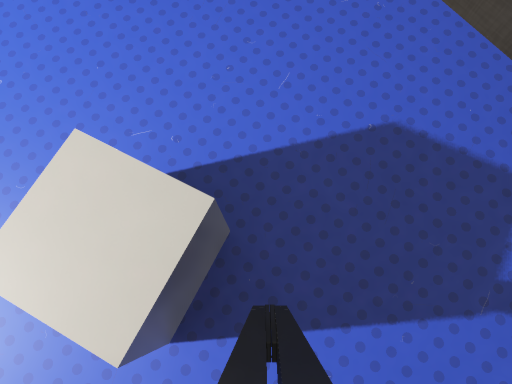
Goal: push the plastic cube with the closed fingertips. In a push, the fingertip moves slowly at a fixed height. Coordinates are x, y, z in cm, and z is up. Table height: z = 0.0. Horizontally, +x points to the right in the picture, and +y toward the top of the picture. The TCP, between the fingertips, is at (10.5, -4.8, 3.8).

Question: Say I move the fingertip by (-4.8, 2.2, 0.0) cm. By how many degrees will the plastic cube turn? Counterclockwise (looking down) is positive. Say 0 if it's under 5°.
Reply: 0

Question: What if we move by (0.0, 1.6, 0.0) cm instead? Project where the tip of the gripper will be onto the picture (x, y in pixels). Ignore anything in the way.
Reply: (269, 269)

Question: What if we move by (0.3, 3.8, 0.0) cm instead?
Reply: (275, 215)

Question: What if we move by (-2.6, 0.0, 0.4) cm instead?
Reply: (198, 313)

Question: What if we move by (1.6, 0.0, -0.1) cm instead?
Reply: (311, 312)
